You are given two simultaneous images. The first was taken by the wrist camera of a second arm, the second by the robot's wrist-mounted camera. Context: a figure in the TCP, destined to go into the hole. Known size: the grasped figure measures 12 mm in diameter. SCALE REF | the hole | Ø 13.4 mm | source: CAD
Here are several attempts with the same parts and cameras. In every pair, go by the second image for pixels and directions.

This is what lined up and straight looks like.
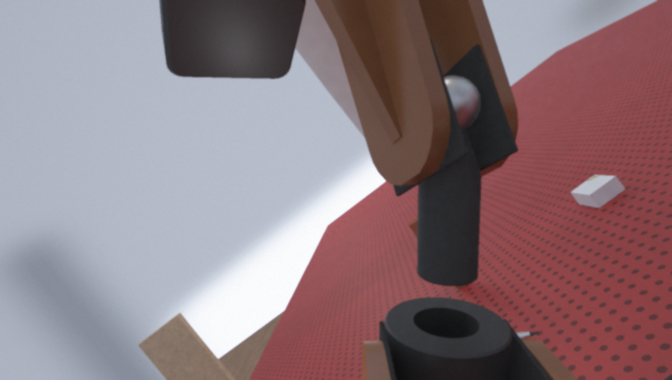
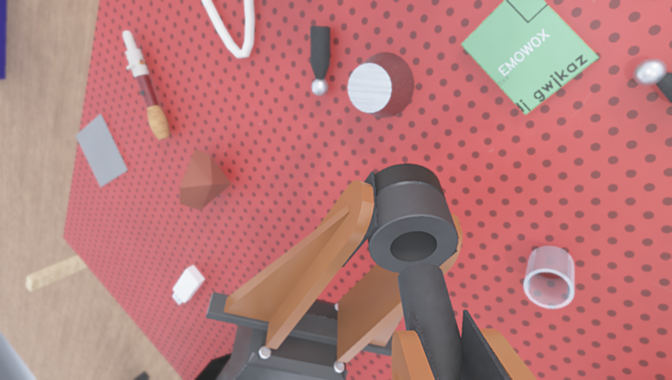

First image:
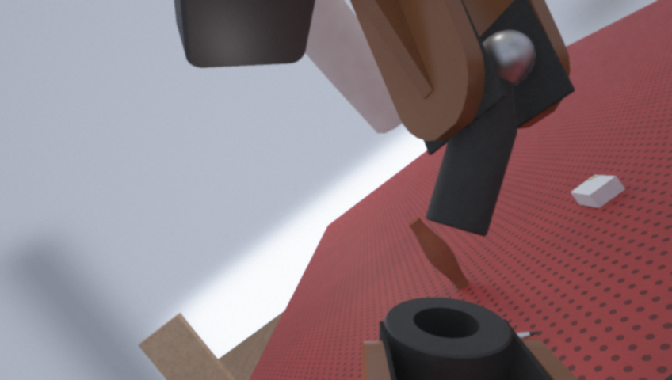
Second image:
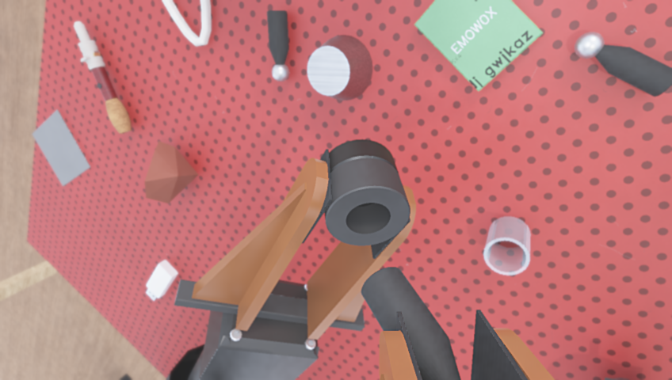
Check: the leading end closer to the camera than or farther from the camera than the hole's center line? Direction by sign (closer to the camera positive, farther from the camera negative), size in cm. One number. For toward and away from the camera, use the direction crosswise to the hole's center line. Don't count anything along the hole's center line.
-0.19
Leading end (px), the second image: (380, 281)

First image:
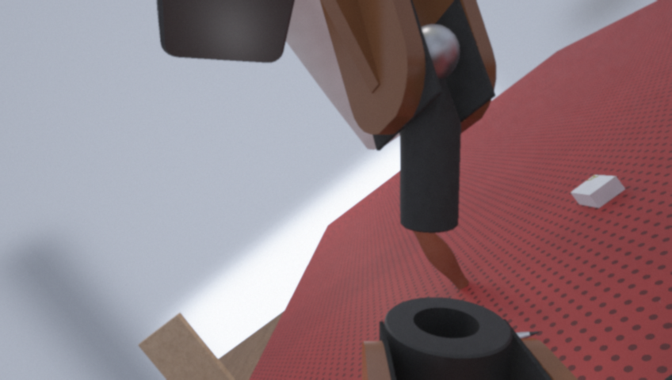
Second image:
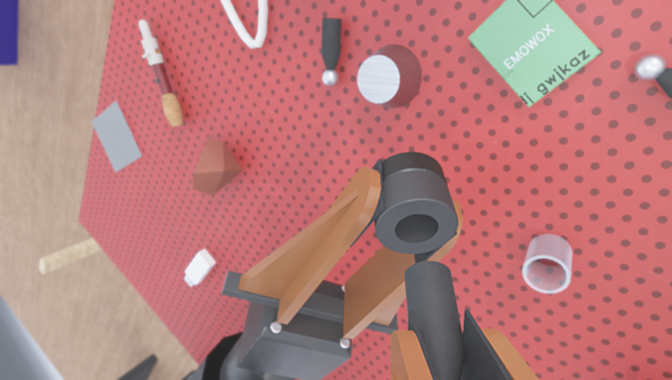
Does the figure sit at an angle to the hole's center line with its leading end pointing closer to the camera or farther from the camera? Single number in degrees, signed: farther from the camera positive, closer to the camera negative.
-2
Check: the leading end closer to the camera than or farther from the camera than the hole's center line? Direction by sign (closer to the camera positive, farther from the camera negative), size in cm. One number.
+0.51
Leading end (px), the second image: (427, 272)

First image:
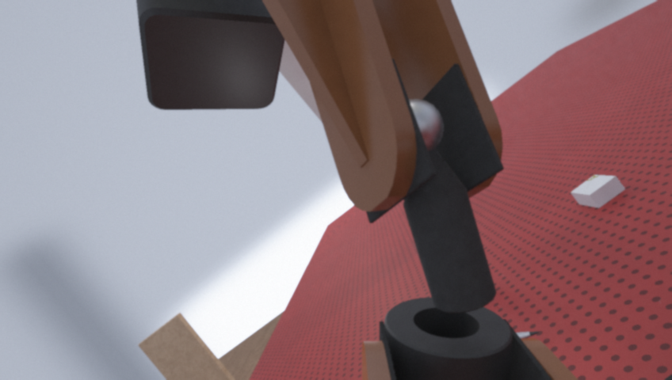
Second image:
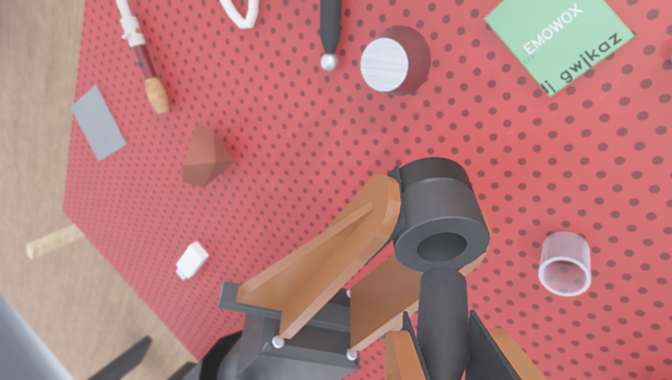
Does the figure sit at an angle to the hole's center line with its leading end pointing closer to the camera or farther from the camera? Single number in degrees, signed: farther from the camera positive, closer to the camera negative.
+14
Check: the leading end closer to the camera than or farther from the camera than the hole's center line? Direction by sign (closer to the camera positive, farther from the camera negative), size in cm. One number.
-0.50
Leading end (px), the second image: (443, 281)

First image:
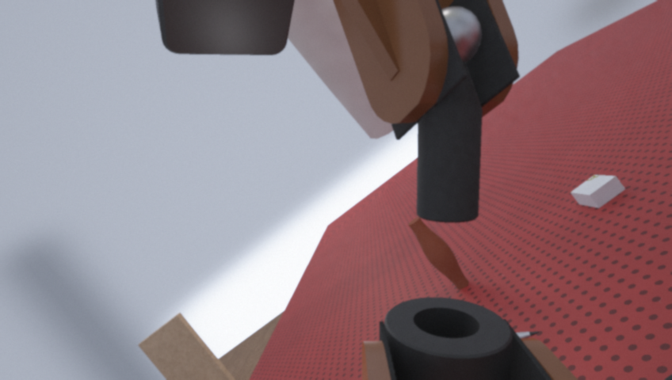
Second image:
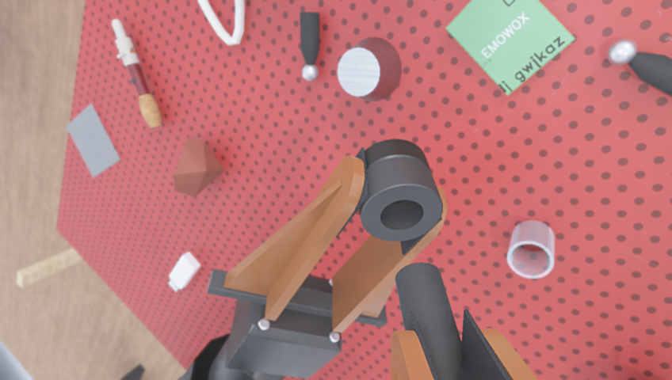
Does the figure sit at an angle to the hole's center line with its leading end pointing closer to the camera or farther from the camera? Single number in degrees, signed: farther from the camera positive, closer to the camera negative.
0
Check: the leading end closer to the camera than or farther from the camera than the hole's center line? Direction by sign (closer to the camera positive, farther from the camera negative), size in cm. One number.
+0.05
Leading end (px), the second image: (417, 274)

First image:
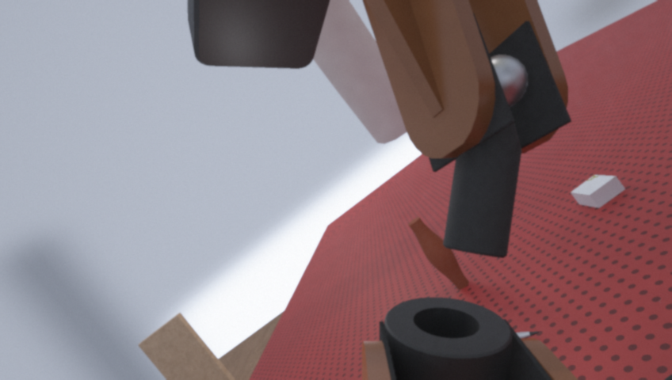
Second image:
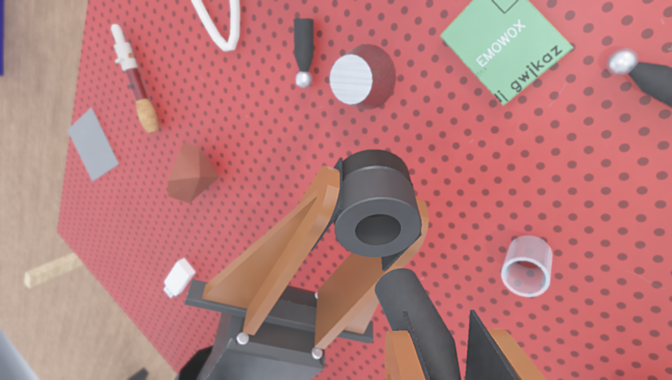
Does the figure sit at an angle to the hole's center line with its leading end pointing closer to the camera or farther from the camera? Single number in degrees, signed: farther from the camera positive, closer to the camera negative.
+3
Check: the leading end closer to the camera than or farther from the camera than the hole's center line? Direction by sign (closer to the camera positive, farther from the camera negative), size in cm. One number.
-0.44
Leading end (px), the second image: (395, 283)
